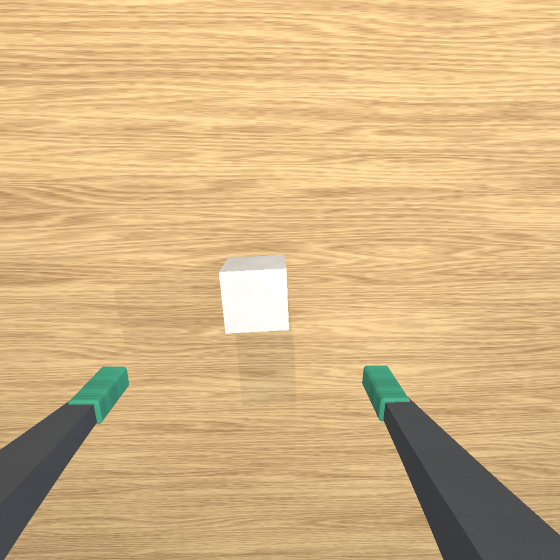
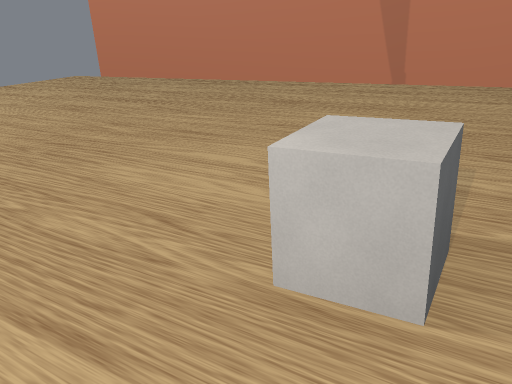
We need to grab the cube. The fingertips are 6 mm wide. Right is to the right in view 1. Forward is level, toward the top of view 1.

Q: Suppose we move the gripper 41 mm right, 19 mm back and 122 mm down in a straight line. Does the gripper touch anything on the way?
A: Yes
